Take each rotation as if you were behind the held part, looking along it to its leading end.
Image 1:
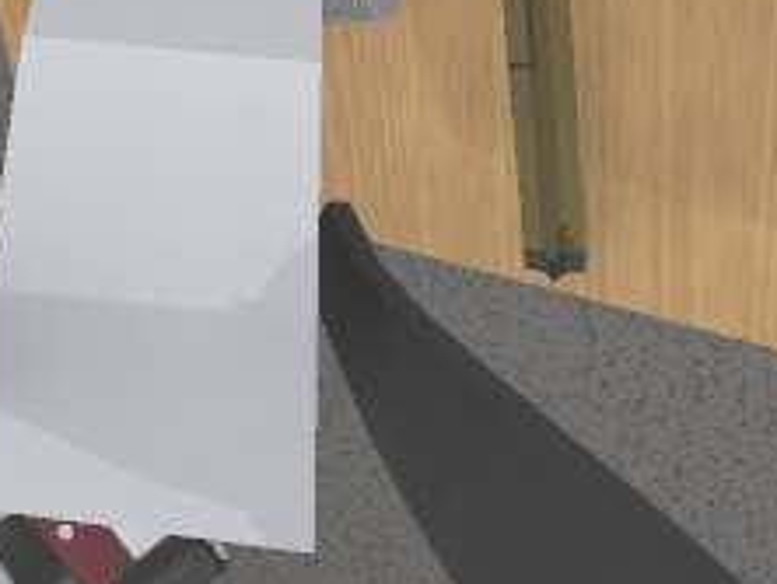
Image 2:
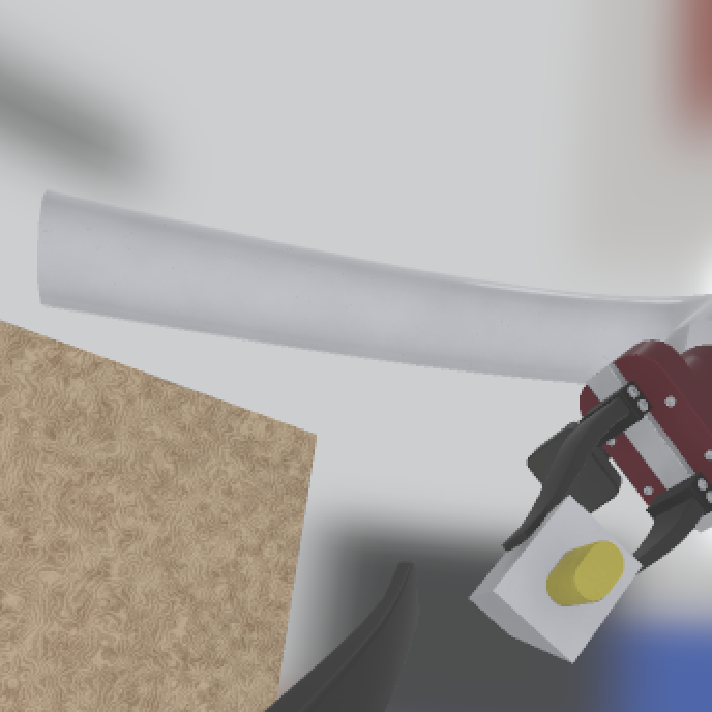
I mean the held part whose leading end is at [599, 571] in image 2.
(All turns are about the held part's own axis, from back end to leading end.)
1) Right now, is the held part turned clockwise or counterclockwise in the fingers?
Clockwise
